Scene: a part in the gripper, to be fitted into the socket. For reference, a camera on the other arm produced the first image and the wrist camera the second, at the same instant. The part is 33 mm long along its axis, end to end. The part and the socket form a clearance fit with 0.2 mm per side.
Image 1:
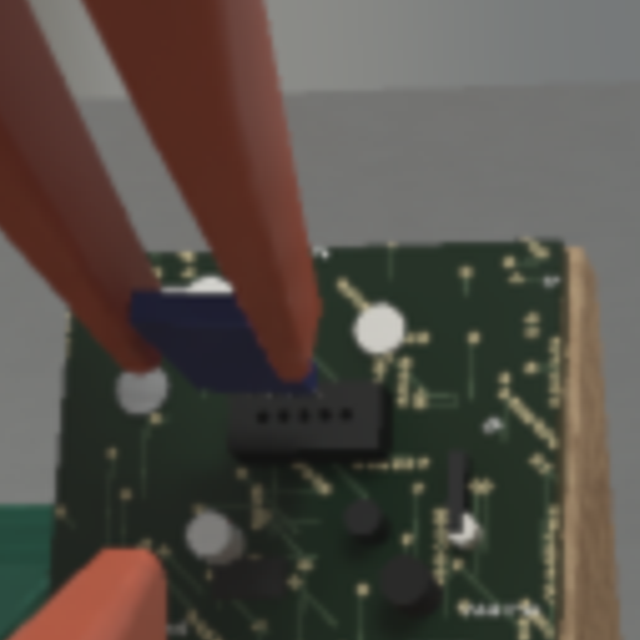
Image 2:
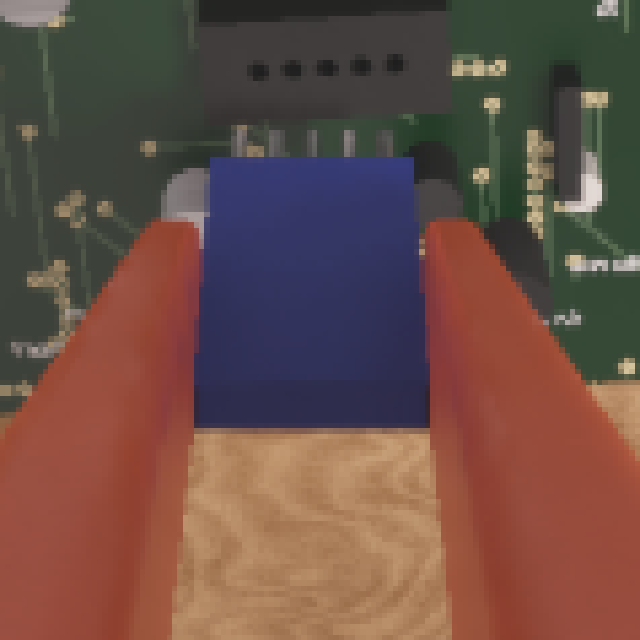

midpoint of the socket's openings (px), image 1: (304, 415)
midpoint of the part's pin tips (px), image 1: (273, 393)
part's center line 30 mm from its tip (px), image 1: (199, 316)
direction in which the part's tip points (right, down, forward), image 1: [0.17, 0.28, 0.94]
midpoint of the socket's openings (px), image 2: (326, 69)
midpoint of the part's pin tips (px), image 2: (311, 135)
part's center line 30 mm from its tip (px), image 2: (311, 377)
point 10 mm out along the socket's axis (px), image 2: (327, 133)
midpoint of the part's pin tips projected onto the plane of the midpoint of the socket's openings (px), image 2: (311, 70)
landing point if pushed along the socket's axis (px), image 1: (295, 416)

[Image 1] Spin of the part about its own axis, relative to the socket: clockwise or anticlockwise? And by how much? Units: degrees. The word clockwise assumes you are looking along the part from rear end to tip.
clockwise, 4°

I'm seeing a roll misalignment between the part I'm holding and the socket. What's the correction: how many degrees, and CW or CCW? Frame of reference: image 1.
4° CCW

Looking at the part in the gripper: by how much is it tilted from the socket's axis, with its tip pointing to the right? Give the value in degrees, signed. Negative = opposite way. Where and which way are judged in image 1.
0

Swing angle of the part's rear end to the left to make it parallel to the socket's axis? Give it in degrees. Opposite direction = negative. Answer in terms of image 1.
0
